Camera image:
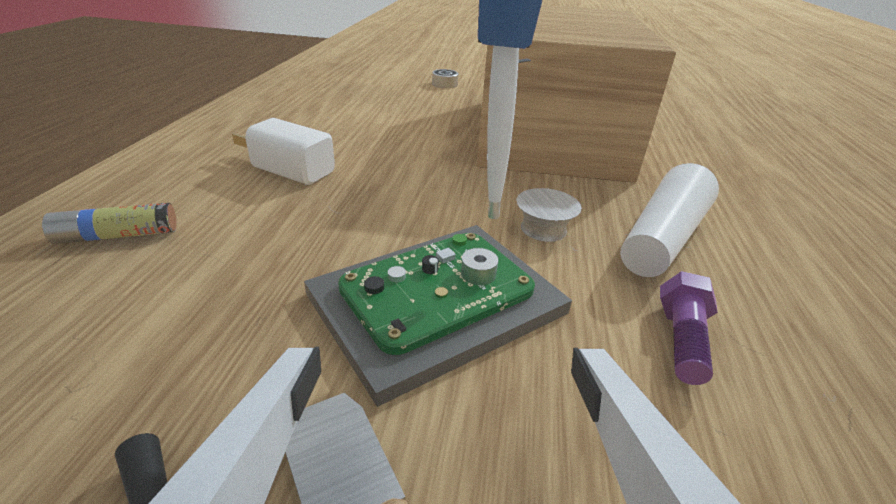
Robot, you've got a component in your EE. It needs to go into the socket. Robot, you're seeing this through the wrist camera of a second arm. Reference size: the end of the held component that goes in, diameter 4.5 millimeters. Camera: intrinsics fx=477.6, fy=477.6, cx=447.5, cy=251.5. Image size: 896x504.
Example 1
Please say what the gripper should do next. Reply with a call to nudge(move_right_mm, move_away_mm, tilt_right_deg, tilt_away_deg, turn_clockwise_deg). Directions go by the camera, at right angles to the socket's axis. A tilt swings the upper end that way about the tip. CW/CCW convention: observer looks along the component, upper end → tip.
nudge(-3.3, -3.0, 2, -2, 0)
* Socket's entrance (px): (480,258)
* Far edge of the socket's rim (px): (480,254)
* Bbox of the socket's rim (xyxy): [473, 254, 486, 262]
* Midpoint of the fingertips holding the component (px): (503,41)
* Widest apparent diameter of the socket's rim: 13 px
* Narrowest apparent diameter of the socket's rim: 7 px
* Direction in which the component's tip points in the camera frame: [-0.01, 0.83, 0.55]
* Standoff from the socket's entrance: 18.3 mm
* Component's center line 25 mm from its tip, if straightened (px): (500,155)
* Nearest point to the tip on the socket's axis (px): (484,219)
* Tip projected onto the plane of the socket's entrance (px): (488,255)
